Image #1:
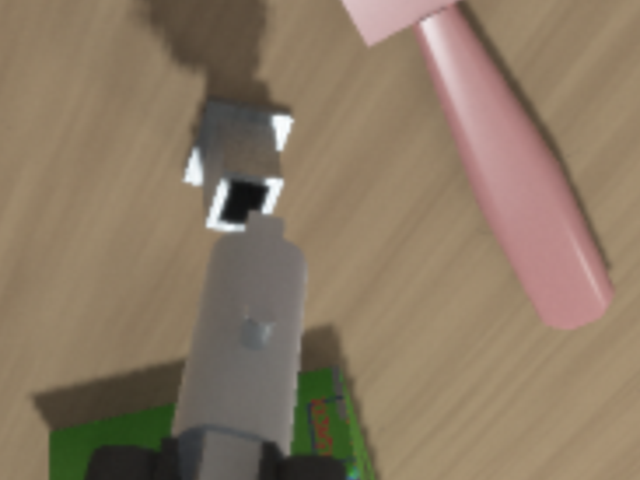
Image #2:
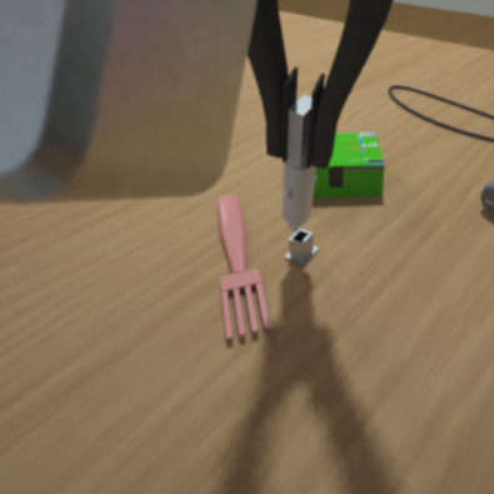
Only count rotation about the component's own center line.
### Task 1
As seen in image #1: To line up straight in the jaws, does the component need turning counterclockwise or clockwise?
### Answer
counterclockwise
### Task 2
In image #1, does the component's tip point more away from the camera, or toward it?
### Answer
away
